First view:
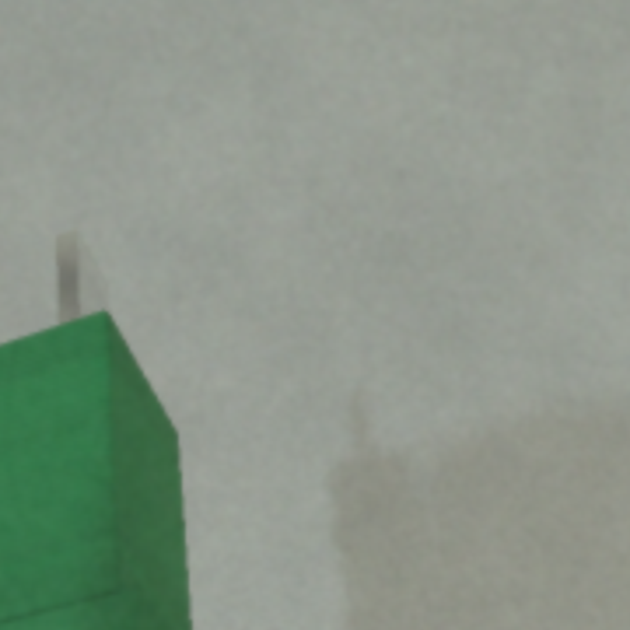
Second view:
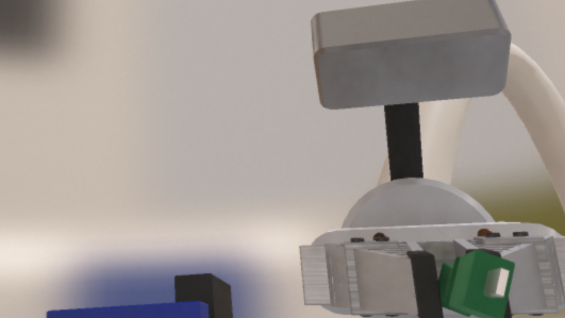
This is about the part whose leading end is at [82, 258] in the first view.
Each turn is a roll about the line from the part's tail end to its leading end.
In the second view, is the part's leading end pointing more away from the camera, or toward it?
Toward
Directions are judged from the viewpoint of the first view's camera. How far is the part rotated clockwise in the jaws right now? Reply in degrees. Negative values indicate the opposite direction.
-22.4
